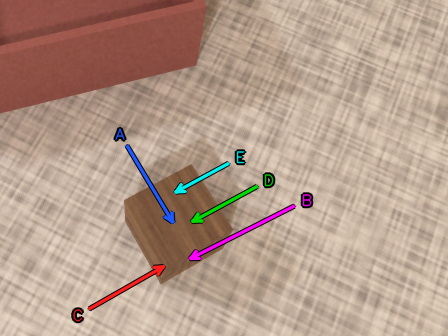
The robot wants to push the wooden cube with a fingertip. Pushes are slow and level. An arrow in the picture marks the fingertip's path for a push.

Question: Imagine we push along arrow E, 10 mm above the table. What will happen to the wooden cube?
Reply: It slides, and turns counterclockwise by about 20° (seen from above).
